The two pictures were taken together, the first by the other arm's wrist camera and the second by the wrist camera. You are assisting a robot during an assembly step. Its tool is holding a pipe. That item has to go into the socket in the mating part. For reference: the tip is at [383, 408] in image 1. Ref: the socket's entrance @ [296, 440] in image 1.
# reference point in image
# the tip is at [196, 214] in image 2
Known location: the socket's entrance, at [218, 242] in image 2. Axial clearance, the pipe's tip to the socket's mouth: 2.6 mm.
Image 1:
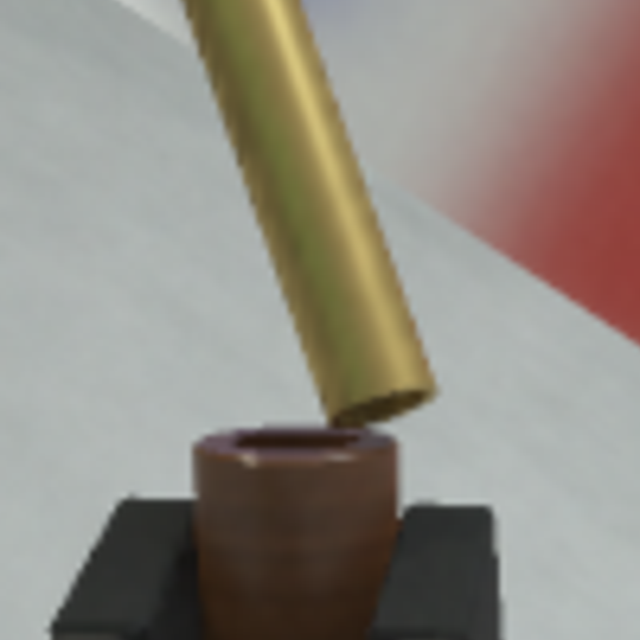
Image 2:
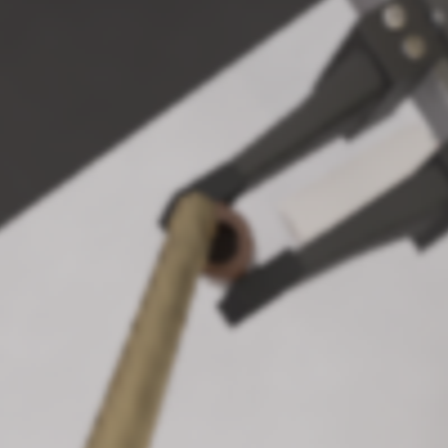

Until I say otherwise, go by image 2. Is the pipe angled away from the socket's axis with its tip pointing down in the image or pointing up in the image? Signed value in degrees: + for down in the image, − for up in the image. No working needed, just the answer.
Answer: -28
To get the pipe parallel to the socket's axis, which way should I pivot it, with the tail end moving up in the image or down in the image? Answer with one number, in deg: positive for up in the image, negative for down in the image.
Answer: +28
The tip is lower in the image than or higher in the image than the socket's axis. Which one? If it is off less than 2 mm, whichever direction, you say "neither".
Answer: higher
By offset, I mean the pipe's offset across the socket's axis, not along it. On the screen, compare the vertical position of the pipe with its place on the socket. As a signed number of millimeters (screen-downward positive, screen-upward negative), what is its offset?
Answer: -5 mm
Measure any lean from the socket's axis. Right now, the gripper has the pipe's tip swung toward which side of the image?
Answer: Right
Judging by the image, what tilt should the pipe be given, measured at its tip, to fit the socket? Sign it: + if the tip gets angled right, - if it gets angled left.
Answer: -3°
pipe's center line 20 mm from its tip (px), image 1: [302, 175]
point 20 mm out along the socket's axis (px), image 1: [285, 178]
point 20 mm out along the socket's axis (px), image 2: [210, 228]
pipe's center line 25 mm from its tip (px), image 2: [181, 258]
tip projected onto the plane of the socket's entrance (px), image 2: [197, 216]
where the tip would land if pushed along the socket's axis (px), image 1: [384, 441]
